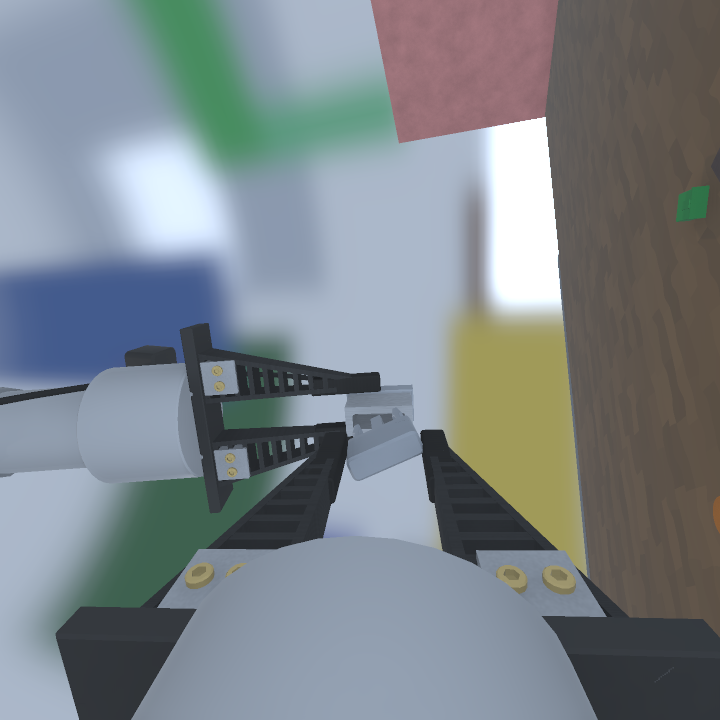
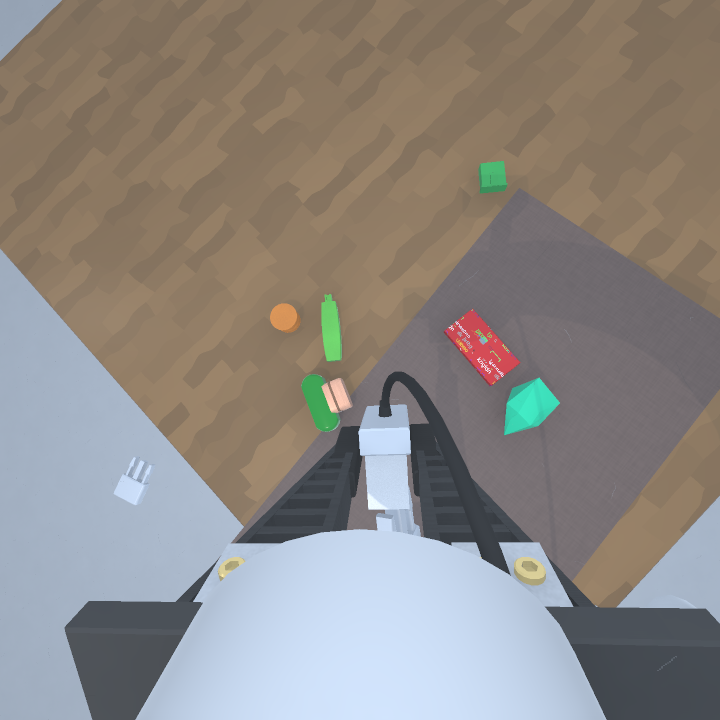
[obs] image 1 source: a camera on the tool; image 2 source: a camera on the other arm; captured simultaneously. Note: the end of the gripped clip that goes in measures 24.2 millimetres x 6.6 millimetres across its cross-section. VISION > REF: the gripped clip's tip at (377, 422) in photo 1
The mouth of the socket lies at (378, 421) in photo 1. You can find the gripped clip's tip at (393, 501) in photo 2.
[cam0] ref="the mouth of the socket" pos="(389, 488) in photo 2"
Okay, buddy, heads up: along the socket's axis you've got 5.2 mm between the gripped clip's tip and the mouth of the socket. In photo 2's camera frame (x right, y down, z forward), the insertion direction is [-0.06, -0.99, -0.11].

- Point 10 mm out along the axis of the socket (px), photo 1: (378, 429)
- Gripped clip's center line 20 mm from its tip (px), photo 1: (381, 437)
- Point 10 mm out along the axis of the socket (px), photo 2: (390, 512)
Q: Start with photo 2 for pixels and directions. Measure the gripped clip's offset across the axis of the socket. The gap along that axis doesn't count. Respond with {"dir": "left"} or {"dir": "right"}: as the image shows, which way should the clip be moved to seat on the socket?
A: {"dir": "left"}
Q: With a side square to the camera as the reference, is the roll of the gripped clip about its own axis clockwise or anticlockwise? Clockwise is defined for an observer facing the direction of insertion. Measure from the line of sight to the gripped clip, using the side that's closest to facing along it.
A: Anticlockwise
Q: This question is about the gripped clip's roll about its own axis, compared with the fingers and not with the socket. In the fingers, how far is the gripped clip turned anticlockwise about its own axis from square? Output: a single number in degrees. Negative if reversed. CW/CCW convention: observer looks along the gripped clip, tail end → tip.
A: 21
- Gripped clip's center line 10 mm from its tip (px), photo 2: (396, 522)
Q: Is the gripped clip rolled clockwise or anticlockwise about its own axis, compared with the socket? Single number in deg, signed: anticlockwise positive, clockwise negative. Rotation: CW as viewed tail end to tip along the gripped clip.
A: 21
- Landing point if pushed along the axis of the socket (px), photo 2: (392, 489)
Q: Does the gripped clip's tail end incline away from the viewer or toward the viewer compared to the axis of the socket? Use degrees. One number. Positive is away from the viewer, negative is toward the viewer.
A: 6
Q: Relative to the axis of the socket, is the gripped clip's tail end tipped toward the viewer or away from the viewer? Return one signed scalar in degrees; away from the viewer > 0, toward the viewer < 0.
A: 6
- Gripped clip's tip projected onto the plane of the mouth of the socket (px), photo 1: (378, 418)
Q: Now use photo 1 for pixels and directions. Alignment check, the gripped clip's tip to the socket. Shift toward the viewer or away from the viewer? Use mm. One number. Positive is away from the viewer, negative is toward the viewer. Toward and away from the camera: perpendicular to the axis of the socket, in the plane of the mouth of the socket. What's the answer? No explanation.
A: 1.2
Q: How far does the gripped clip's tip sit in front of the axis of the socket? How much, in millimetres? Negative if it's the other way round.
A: 1.2
